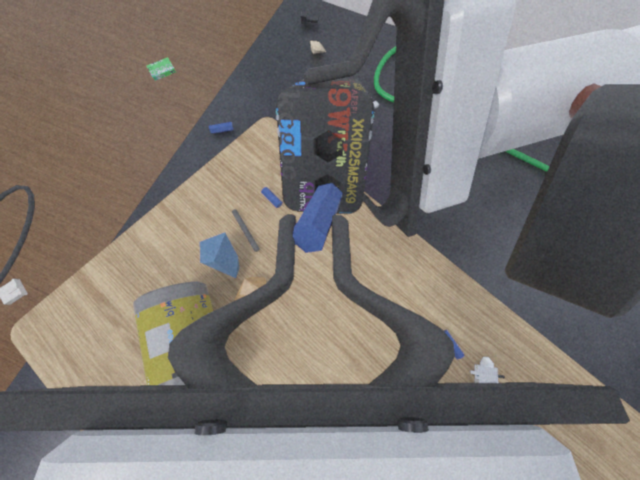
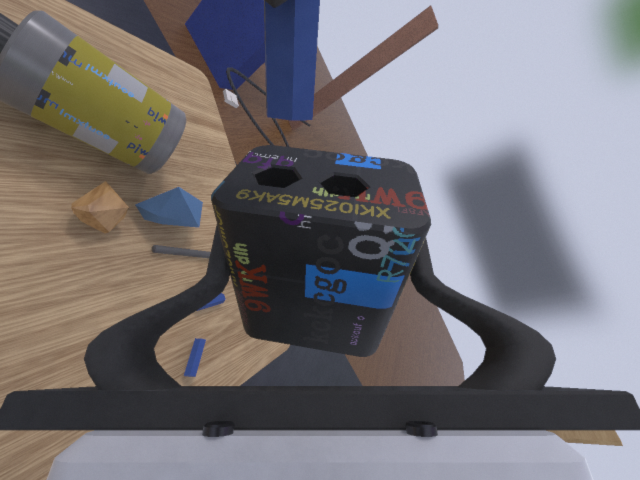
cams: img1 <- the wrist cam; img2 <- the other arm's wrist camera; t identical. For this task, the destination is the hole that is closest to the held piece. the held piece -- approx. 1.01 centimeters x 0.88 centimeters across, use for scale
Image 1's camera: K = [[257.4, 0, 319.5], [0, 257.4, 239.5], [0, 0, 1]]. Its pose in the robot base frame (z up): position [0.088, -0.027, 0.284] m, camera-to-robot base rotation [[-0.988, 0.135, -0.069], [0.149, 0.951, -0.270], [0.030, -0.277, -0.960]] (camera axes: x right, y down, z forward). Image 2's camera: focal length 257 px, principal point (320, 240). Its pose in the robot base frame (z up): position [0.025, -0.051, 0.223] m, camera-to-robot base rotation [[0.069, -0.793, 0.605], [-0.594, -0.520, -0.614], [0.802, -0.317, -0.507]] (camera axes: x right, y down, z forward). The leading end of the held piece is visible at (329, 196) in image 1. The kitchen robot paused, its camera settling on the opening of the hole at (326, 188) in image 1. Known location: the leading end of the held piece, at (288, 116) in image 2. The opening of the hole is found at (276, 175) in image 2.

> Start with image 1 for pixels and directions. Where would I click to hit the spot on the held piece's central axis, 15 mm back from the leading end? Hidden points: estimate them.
(319, 216)

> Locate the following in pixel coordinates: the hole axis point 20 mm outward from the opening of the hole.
(324, 212)

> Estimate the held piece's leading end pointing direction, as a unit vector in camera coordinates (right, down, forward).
[0.23, -0.56, 0.80]

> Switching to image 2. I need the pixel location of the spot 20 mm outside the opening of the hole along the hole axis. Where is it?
(271, 79)

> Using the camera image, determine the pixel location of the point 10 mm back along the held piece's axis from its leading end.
(290, 56)

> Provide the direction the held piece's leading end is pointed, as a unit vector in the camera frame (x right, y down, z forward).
[-0.08, 0.85, 0.53]

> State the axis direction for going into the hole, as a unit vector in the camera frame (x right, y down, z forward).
[-0.06, 0.75, 0.66]

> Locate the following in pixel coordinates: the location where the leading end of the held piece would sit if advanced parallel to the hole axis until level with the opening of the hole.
(290, 179)

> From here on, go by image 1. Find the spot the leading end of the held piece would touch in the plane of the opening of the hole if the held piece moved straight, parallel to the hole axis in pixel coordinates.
(330, 180)

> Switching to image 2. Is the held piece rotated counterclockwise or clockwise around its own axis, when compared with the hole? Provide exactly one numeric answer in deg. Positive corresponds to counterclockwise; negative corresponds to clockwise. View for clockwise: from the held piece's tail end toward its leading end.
-10

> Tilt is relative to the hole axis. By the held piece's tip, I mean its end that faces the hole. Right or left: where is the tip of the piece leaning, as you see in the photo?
left

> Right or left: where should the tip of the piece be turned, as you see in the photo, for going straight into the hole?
right

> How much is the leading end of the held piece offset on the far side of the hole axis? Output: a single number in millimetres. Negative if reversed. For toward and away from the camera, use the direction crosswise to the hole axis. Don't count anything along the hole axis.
-2.2

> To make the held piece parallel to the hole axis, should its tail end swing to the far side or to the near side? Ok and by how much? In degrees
near side, 9°
